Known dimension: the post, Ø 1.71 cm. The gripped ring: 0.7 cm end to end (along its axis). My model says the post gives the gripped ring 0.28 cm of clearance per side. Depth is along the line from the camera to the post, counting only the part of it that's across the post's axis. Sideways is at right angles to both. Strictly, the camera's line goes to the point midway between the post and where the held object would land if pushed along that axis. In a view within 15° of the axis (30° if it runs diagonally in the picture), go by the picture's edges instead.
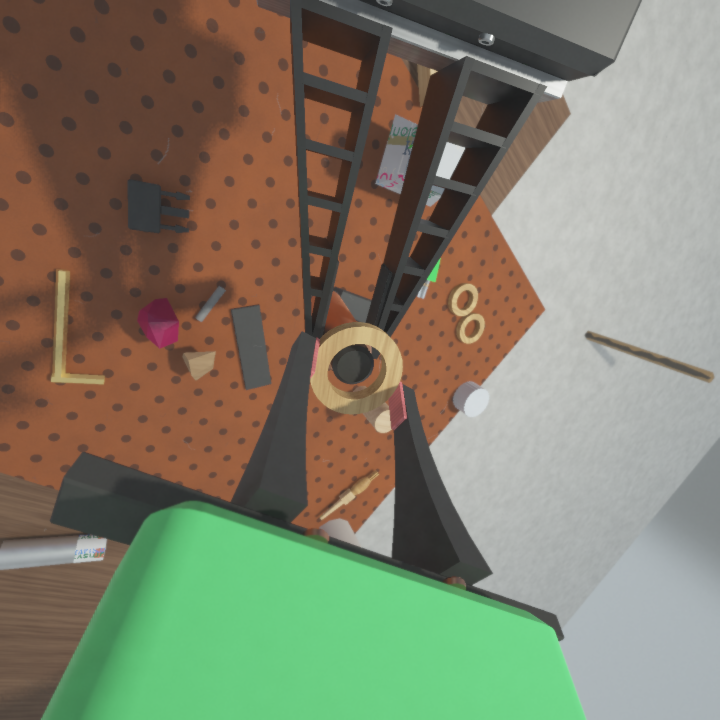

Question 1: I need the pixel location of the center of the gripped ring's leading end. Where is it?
(353, 365)
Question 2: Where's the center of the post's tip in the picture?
(354, 366)
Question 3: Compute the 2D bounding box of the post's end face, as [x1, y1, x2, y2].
[337, 350, 370, 382]
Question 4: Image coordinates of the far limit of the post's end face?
(360, 380)
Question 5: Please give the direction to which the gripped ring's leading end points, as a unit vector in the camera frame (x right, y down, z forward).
[-0.21, -0.35, 0.91]
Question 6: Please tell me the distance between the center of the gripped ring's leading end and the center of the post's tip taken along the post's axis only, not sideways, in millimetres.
2.0 mm
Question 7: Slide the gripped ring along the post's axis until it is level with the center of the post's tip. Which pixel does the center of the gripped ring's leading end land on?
(352, 363)
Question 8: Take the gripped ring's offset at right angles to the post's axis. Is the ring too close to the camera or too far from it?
Too close
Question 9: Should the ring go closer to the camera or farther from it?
Farther
